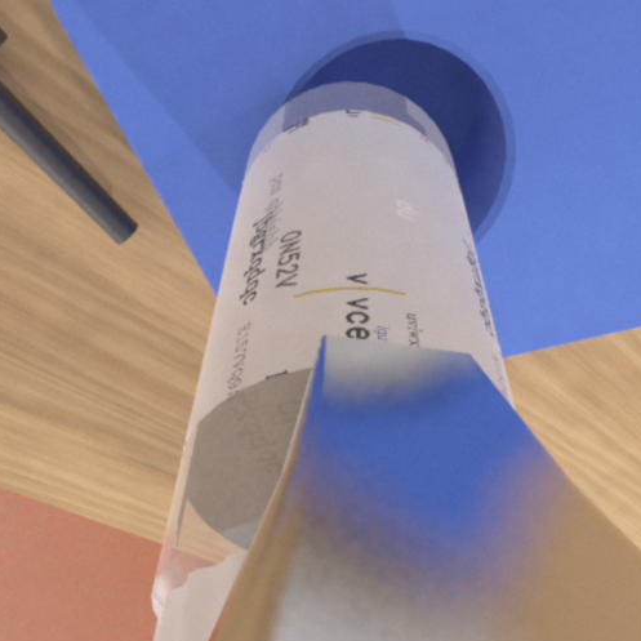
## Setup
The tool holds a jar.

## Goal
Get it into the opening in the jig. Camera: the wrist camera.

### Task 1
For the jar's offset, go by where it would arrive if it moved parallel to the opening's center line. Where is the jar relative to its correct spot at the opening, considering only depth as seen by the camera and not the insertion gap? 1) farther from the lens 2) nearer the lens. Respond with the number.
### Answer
1
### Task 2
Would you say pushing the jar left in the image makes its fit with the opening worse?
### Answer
Yes
